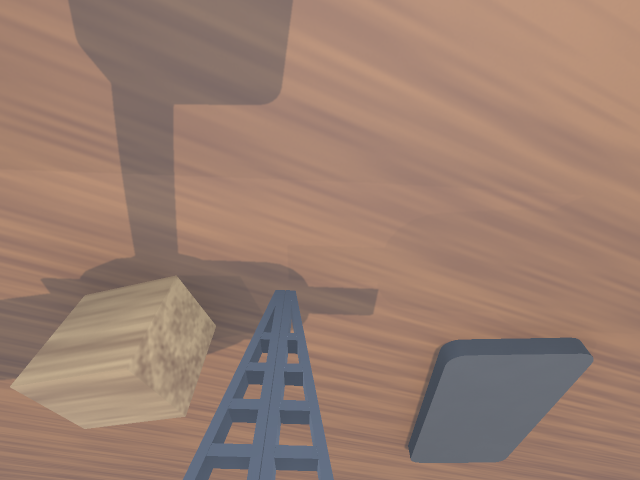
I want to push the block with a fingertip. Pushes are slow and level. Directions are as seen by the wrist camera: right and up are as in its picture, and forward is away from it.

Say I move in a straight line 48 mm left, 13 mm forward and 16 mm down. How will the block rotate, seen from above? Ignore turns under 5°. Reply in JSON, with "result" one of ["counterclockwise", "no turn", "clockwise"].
{"result": "no turn"}

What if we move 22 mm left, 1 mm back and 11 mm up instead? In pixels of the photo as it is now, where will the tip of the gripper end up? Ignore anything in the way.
(222, 264)

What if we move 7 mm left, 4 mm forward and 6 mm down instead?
(267, 310)

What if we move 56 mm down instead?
(285, 455)
